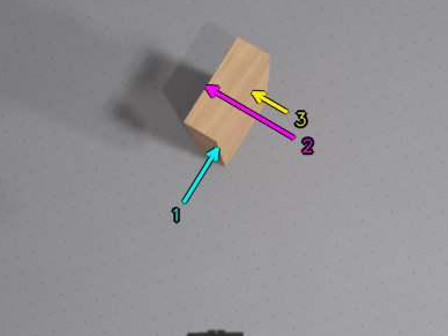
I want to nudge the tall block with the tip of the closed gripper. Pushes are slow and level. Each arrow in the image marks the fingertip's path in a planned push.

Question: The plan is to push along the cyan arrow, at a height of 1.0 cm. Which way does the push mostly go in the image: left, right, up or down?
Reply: up

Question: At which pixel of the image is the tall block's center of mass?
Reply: (231, 110)

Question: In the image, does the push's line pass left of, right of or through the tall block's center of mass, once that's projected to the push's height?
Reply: Through it

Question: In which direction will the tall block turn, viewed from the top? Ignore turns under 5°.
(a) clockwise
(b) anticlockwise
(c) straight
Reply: c
